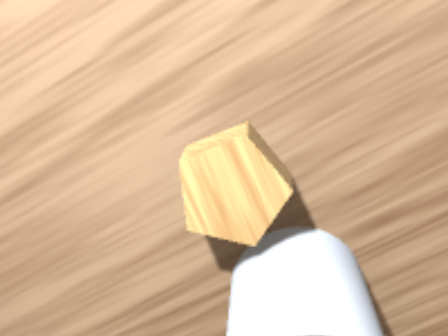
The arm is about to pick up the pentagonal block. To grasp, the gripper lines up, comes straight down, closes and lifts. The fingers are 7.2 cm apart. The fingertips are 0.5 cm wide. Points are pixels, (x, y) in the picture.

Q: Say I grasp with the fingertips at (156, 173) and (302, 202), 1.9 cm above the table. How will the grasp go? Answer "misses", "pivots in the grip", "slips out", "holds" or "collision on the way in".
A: holds
